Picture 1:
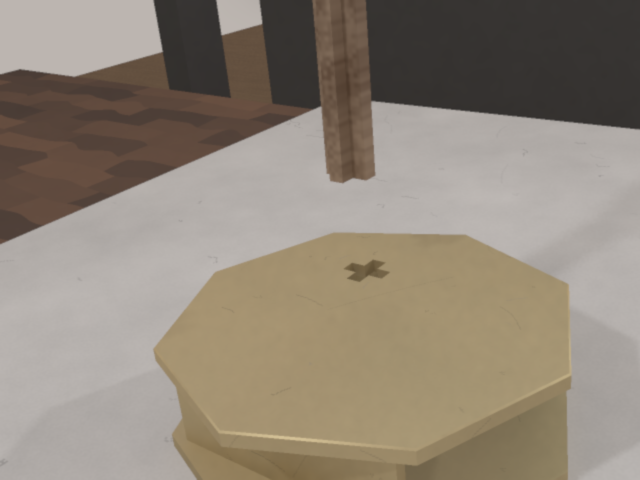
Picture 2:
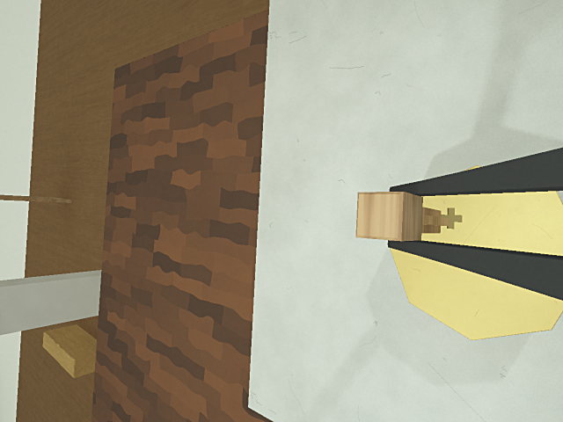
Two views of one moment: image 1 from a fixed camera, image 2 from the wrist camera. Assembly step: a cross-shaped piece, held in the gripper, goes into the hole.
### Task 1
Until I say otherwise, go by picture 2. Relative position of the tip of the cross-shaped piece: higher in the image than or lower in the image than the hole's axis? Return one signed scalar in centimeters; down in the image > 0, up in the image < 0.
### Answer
+0.23
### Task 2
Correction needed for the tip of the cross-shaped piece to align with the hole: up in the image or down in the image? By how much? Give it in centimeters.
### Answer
up, 0.23 cm
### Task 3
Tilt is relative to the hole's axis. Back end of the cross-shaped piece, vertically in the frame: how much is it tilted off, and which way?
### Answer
2°, up
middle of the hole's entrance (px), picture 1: [366, 270]
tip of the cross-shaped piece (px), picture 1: [350, 174]
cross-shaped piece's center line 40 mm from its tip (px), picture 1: [339, 15]
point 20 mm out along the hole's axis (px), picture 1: [360, 202]
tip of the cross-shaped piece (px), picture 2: [436, 221]
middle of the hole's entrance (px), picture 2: [450, 218]
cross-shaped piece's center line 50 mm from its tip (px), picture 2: [406, 218]
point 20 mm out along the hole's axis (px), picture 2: [442, 218]
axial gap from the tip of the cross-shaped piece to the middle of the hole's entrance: 2.86 cm
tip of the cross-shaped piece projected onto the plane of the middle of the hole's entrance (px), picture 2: [449, 222]
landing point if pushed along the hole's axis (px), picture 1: [359, 273]
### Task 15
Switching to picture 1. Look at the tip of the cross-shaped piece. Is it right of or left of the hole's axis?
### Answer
left
